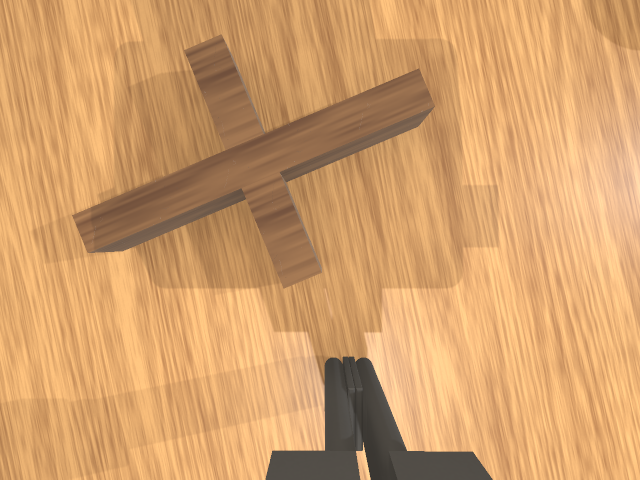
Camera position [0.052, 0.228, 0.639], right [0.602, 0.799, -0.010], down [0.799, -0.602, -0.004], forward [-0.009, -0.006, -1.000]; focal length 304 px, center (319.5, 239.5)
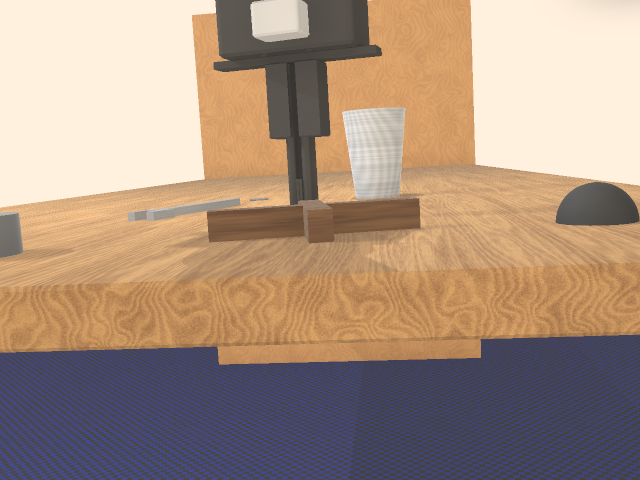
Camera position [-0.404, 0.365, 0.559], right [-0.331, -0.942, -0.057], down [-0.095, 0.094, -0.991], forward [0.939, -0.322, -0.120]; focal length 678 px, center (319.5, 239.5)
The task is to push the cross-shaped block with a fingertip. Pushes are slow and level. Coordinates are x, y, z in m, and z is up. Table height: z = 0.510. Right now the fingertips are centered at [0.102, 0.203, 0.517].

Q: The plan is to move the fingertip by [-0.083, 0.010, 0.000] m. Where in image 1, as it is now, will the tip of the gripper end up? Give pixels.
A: [244, 200]

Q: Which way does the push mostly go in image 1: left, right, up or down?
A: up

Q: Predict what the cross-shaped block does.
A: It slides, and turns clockwise by about 20° (seen from above).

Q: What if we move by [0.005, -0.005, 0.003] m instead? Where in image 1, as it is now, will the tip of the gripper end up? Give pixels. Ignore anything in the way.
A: [346, 401]

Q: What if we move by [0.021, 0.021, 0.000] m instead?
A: [421, 392]
